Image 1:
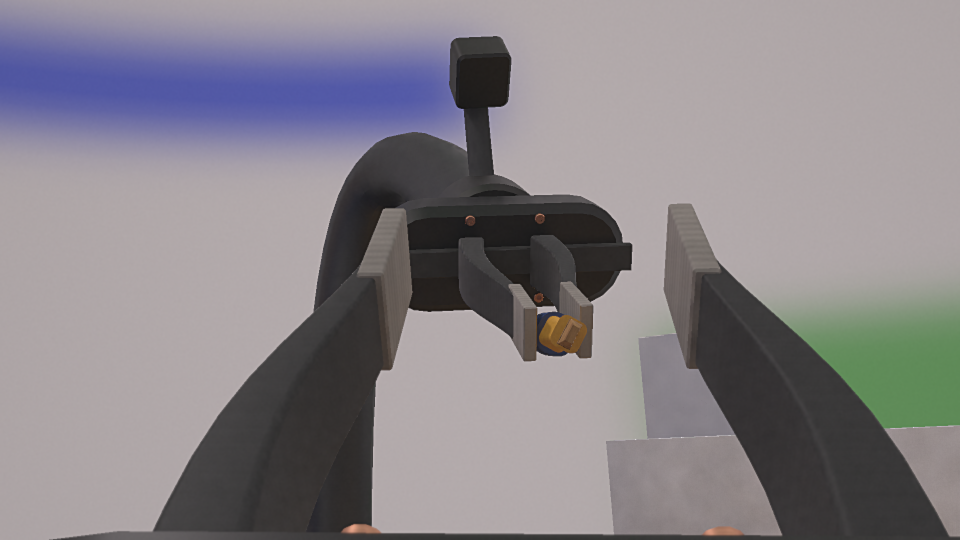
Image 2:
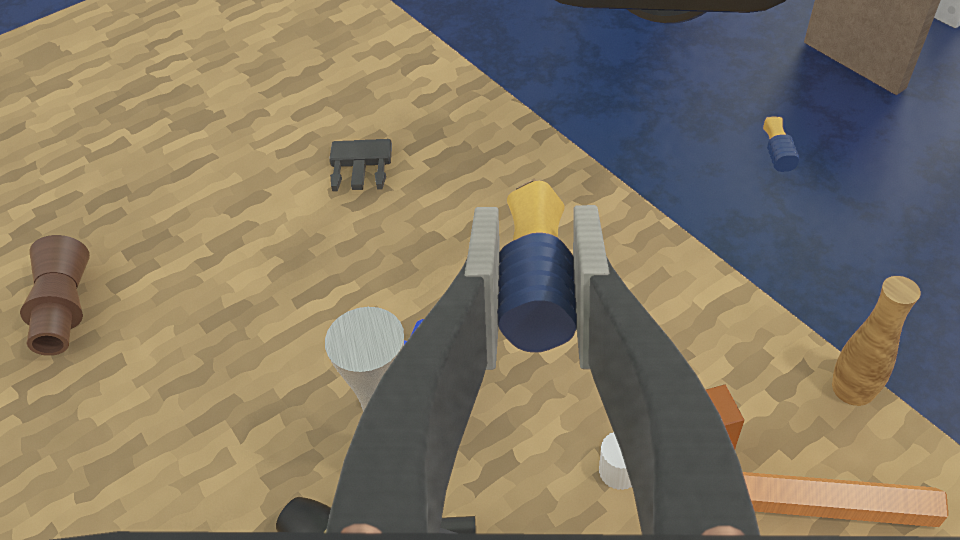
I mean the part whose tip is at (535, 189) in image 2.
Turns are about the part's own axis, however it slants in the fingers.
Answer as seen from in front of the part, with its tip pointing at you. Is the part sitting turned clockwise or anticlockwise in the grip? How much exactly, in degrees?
clockwise, 31°
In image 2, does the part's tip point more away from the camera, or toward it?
away
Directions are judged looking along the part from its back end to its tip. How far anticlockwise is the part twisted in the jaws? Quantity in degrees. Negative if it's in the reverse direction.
31
